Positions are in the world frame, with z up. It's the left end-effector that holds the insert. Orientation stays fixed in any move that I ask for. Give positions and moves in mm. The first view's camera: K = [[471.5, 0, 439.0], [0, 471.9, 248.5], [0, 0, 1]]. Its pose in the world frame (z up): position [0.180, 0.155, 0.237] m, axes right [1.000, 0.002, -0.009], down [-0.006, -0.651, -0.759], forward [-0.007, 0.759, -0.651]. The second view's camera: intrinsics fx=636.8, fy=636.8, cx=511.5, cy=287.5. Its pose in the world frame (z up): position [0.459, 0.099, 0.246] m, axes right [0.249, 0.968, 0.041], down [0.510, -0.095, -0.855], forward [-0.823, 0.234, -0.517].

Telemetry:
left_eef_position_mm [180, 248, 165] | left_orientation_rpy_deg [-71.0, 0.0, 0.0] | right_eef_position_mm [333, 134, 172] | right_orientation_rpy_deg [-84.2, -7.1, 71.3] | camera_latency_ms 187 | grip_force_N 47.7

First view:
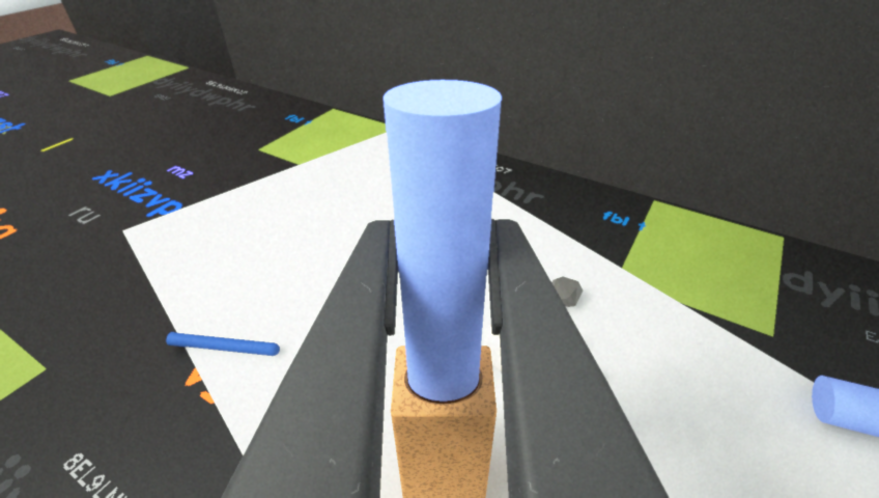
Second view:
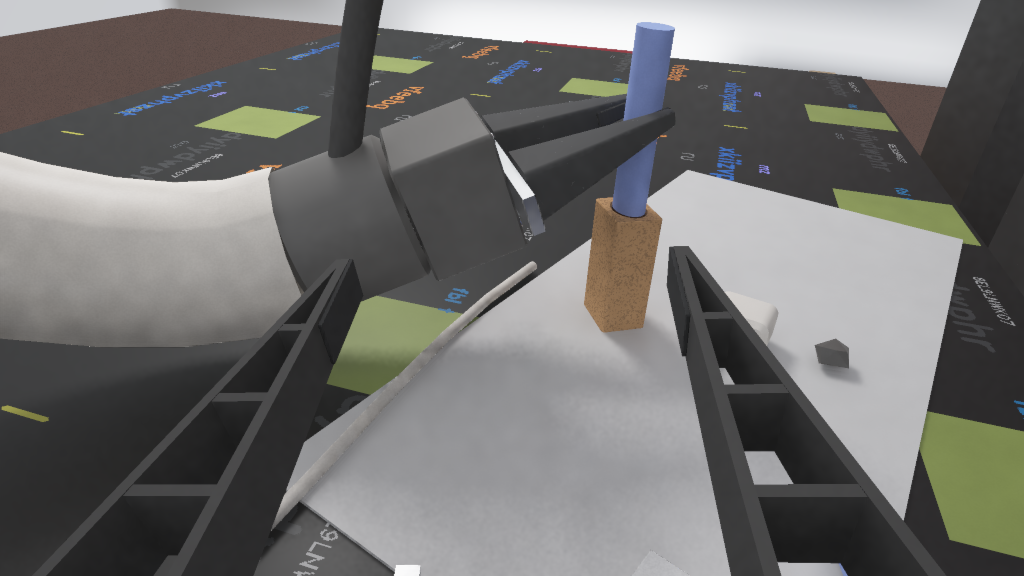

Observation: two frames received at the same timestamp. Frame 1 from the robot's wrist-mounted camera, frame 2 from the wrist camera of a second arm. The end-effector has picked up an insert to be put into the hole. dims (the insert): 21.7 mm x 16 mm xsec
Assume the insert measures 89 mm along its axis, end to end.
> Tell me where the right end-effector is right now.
[333, 134, 172]
